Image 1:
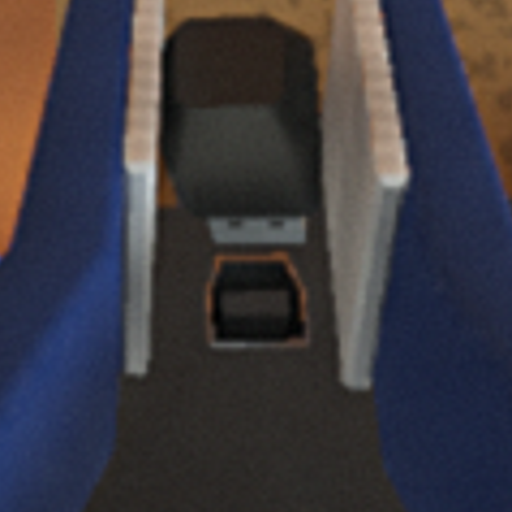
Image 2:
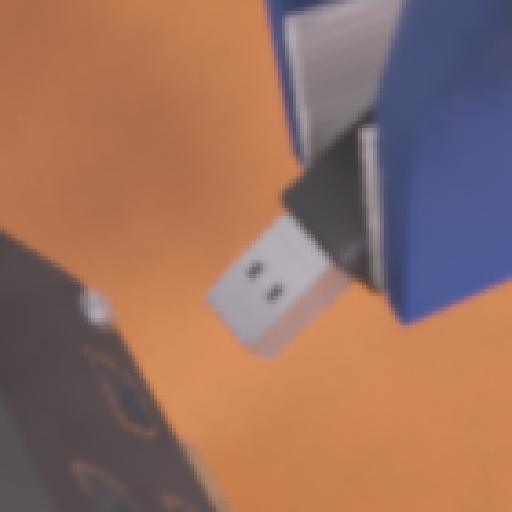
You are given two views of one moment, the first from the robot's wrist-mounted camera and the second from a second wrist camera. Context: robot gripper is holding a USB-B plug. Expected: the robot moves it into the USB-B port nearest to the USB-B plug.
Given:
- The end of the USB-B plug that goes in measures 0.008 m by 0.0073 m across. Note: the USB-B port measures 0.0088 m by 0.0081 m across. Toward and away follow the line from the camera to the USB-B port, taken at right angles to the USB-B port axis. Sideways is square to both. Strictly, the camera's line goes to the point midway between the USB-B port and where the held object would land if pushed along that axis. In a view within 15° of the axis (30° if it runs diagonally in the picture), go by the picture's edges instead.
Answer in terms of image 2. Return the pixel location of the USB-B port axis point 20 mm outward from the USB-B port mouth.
[290, 278]
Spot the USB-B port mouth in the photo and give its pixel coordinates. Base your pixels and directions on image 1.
[255, 299]
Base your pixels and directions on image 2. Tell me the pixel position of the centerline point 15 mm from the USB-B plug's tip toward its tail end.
[349, 227]
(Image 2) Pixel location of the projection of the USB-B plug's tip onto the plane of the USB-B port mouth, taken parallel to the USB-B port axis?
[142, 404]
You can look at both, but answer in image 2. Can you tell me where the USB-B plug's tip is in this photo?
[241, 333]
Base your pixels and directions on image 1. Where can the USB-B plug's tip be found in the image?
[260, 204]
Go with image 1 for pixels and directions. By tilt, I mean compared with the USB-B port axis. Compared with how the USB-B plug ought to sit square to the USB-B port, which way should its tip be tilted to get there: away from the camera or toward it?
Toward it
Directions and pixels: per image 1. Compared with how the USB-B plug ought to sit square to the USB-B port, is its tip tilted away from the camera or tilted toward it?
Away from the camera
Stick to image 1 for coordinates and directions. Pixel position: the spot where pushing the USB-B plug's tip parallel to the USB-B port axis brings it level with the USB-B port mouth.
[250, 259]
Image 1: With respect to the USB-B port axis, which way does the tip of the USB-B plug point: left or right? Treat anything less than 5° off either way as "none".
Right
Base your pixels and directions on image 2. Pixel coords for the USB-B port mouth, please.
[124, 396]
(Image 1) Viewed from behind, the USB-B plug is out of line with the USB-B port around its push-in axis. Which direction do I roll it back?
Counterclockwise
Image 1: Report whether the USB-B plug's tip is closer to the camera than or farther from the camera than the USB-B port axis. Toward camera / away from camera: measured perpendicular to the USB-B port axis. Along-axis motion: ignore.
Farther
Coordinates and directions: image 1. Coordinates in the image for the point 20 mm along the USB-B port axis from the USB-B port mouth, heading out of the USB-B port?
[273, 211]
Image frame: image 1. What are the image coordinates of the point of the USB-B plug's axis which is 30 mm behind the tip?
[229, 65]
